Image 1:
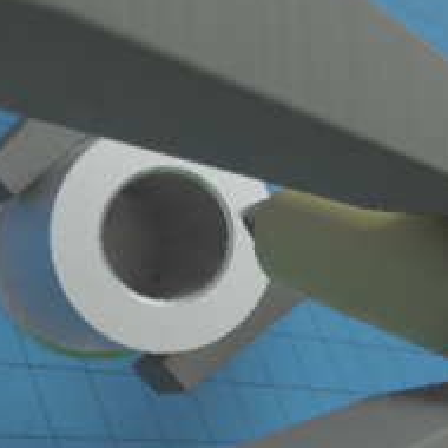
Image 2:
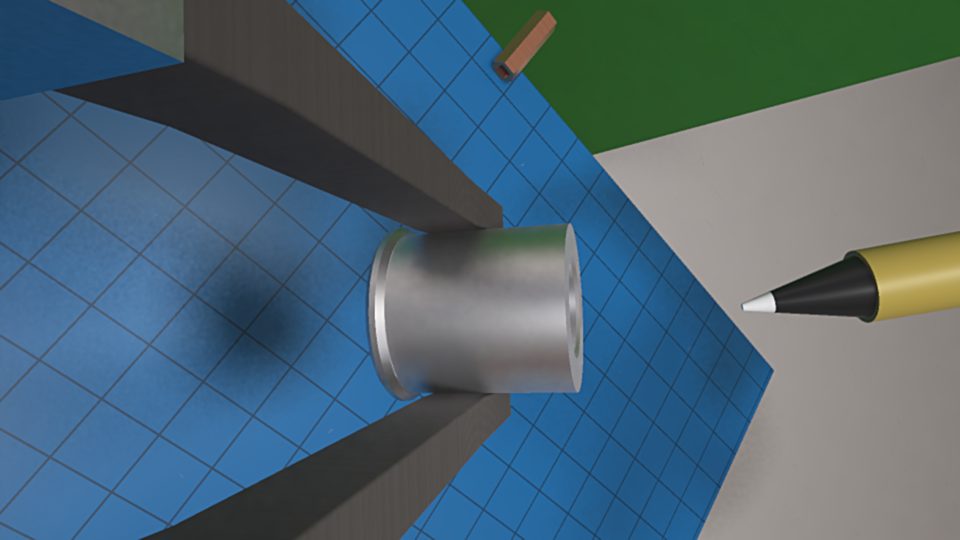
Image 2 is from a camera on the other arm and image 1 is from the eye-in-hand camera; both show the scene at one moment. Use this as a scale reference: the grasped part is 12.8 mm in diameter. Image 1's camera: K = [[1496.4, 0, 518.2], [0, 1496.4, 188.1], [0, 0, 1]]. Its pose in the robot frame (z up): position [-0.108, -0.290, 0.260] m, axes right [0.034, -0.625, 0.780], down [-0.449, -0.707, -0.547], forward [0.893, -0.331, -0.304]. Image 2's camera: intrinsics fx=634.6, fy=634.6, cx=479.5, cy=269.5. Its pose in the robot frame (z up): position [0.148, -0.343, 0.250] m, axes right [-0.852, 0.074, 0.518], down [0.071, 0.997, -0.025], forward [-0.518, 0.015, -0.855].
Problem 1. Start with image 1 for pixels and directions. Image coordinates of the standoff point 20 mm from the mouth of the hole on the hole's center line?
(219, 227)
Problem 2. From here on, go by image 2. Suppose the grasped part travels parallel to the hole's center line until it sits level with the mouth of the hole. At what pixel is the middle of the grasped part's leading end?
(574, 313)
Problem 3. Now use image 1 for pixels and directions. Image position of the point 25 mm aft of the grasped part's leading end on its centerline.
(327, 241)
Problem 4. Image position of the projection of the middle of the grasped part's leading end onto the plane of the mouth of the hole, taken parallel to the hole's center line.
(164, 228)
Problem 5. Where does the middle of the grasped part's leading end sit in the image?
(242, 213)
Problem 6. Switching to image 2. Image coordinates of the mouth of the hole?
(574, 307)
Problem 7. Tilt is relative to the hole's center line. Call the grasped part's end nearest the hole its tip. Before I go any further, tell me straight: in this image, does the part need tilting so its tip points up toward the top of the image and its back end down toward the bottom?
Yes
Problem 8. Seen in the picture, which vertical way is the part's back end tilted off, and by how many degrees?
Up, 8°
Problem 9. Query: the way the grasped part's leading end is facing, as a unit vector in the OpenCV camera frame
[-0.98, 0.19, 0.11]
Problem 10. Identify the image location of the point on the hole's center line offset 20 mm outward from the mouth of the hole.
(685, 303)
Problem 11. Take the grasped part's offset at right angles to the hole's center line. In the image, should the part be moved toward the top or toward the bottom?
Top
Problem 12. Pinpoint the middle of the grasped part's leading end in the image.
(742, 307)
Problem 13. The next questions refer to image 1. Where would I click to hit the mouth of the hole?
(168, 236)
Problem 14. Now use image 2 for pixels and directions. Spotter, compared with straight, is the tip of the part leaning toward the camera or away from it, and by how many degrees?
Toward the camera, 7°
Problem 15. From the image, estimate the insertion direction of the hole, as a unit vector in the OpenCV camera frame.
[-0.97, 0.05, 0.24]
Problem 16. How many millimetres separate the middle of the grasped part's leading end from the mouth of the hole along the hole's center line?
29.6 mm
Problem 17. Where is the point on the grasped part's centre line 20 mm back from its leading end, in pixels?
(859, 286)
